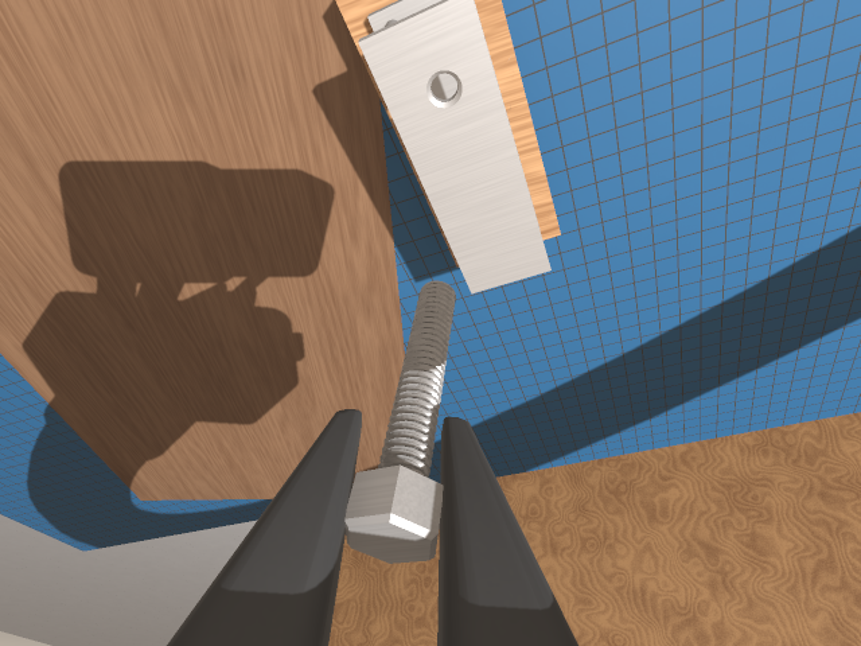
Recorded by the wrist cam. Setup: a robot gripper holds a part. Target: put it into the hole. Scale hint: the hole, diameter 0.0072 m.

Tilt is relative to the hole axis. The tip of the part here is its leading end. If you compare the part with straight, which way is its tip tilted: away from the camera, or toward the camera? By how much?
Away from the camera, 3 degrees
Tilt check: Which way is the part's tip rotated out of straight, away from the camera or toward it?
The tip is rotated 3° away from the camera.
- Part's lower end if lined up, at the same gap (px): [452, 265]
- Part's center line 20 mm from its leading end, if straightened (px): [439, 394]
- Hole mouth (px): [444, 89]
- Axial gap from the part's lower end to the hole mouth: 74 mm
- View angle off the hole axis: 19°
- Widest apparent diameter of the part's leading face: 36 px
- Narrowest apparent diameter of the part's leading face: 28 px
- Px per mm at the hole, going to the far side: 4.0
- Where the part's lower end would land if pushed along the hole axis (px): [435, 112]
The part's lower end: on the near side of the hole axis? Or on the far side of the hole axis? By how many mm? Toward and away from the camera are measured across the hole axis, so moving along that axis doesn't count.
Far side, 6 mm
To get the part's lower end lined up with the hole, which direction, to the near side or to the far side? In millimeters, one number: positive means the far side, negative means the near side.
-6
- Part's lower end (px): [438, 294]
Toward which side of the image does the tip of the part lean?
Right
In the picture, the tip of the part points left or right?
right
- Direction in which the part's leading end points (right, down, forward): [0.13, -0.66, 0.74]
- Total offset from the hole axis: 6 mm
